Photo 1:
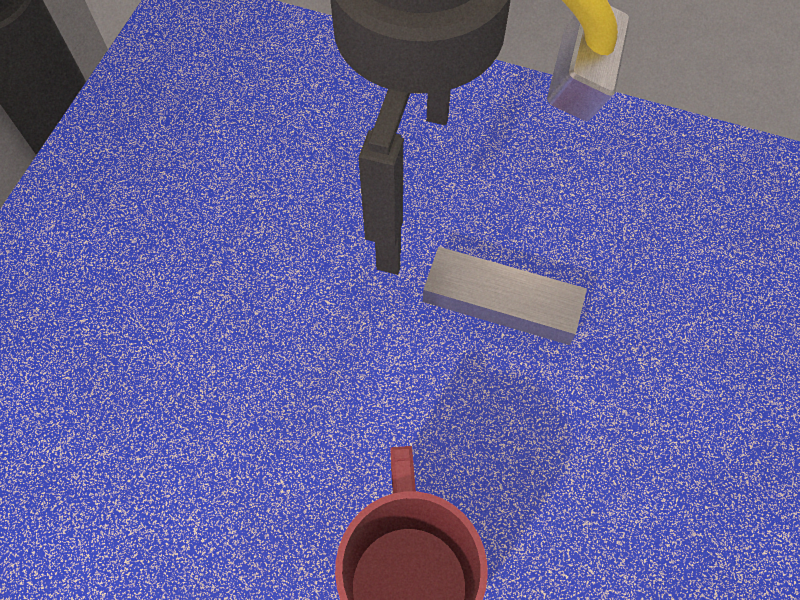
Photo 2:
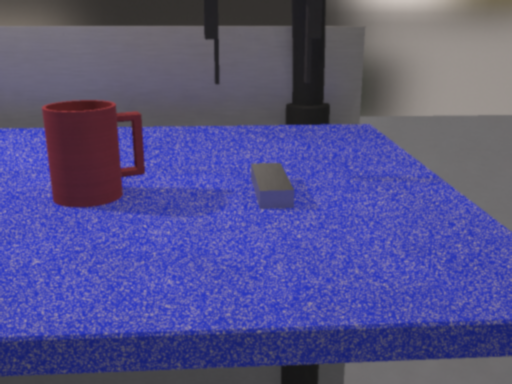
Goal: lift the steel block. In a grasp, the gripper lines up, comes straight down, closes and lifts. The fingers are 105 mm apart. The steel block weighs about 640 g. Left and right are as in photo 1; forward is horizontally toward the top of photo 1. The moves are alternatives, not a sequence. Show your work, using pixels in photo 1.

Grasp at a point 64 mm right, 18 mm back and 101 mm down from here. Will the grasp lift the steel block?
Open fingertips: (485, 357) and (517, 230)
Their height above the table: 15 mm
Way in: clear.
The fingers overlap it by 5 mm from their tips.
Width at the pads: 37 mm
Once gripped, the pads press on it head-on.
Weight: about 640 g
Center of mass: (503, 295), 2 mm horizontally from the middle of where it's gripped
The pads can hold that.
Answer: Yes.

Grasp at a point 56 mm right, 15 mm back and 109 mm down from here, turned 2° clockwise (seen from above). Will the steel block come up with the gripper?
Open fingertips: (469, 357) and (508, 233)
Their height above the table: 8 mm
Way in: clear.
The fingers overlap it by 12 mm from their tips.
Width at the pads: 36 mm
Once gripped, the pads press on it head-on.
Weight: about 640 g
Center of mass: (503, 295), 10 mm horizontally from the middle of where it's gripped
The pads can hold that.
Answer: Yes

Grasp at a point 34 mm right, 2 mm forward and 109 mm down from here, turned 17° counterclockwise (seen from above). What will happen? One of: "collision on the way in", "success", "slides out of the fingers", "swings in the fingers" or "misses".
Open fingertips: (454, 210) and (460, 338)
Their height above the table: 8 mm
Way in: clear.
The fingers overlap it by 12 mm from their tips.
Width at the pads: 45 mm
Once gripped, the pads press on it about 20° from head-on.
Weight: about 640 g
Center of mass: (503, 295), 34 mm horizontally from the middle of where it's gripped
That's more twist than the pads can resist.
Answer: swings in the fingers
